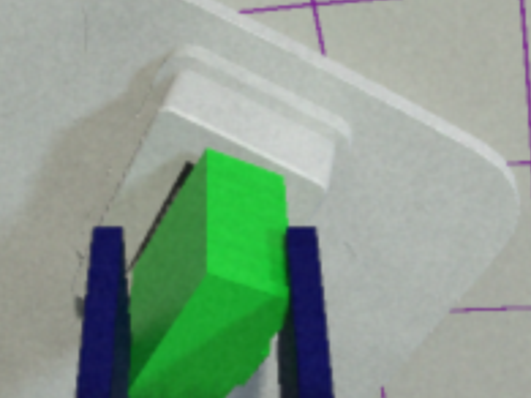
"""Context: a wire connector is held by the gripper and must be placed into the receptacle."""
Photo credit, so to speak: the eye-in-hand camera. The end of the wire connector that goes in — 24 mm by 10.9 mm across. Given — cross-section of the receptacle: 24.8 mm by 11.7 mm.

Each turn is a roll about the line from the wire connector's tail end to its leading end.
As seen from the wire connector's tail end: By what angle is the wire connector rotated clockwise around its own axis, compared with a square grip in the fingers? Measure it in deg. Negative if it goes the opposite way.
+25
